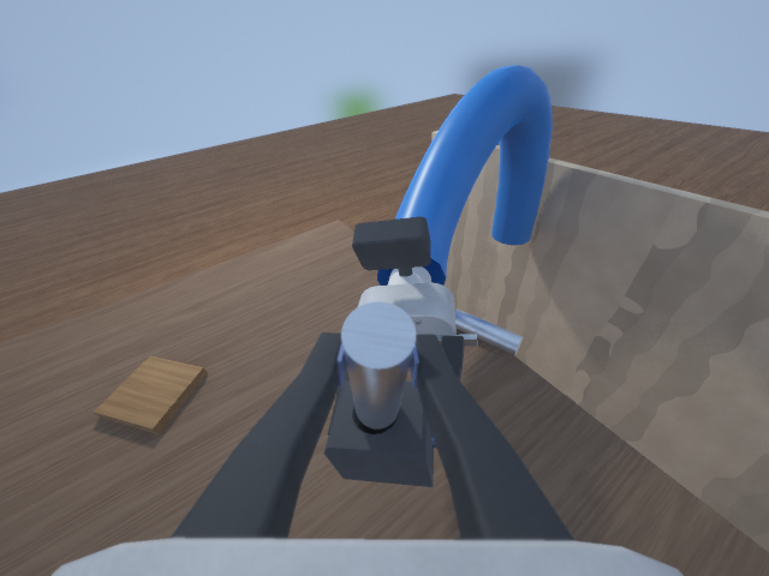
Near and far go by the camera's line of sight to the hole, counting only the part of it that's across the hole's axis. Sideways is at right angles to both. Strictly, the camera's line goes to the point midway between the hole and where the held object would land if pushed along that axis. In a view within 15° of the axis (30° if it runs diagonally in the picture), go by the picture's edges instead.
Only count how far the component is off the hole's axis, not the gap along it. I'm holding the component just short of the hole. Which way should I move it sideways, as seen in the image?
Left.
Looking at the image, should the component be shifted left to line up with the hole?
Yes
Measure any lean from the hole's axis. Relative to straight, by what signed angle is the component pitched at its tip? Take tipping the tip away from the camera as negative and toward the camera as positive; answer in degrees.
-18°
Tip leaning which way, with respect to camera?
Away from the camera.
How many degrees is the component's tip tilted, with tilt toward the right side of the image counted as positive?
-6°
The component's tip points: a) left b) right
a
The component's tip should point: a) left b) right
b
